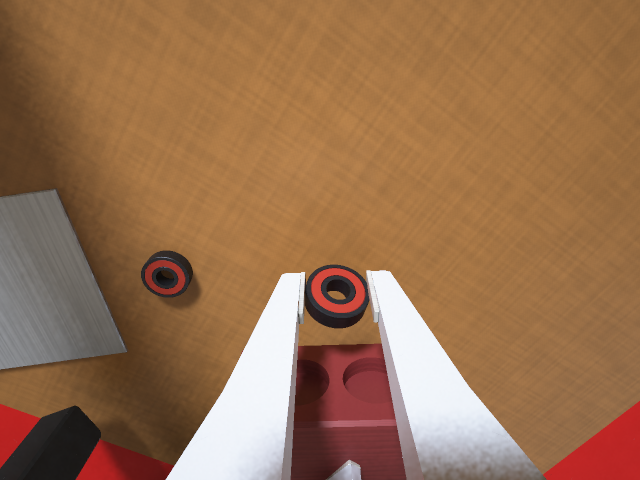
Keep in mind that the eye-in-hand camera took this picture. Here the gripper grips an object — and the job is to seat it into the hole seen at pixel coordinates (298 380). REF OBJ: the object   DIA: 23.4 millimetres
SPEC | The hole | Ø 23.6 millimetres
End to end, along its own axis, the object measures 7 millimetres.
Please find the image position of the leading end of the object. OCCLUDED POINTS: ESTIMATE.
(335, 300)

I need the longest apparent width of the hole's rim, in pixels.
62 px

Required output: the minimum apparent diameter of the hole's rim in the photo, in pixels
46 px

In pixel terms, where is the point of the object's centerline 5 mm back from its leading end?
(337, 292)

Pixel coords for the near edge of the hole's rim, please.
(298, 405)

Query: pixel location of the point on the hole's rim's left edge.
(267, 382)

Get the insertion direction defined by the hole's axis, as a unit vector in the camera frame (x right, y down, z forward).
[0.04, 0.91, 0.40]

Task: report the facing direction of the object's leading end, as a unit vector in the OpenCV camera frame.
[-0.13, 0.68, 0.72]

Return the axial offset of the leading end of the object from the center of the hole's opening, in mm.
29.3 mm

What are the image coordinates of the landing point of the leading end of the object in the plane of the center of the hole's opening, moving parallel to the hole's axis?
(336, 362)

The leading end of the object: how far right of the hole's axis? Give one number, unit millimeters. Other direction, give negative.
15.3

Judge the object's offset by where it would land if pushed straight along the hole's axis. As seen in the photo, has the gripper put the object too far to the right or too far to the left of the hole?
It has put it too far to the right.

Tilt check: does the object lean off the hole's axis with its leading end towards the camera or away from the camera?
away

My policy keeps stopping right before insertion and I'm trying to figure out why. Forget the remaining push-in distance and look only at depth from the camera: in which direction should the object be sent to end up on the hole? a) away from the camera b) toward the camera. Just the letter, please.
b

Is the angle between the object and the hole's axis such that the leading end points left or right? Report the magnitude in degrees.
left, 9 degrees

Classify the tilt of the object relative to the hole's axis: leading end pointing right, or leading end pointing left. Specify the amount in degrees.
left, 9 degrees
